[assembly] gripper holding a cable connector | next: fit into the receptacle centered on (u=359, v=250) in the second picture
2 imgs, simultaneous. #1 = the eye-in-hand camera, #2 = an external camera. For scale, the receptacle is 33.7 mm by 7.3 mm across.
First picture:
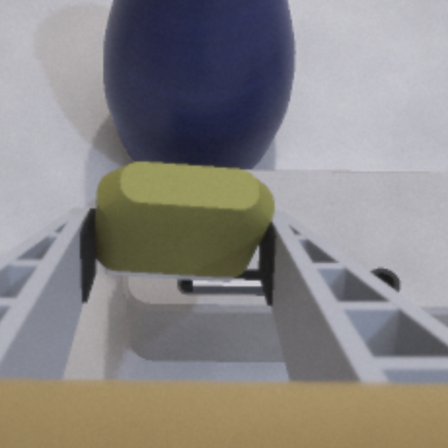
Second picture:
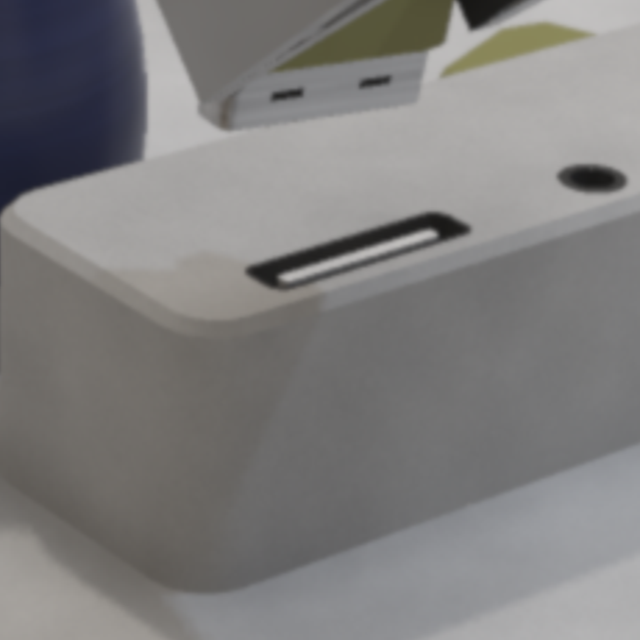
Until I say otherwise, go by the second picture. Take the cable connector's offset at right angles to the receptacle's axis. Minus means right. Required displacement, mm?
-7.6 mm
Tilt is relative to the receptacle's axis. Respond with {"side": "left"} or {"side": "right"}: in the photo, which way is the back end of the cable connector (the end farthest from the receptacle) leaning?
{"side": "right"}
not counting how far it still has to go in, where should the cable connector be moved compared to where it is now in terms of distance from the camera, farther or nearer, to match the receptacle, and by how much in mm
farther, 22.0 mm
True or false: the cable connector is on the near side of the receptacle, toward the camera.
True
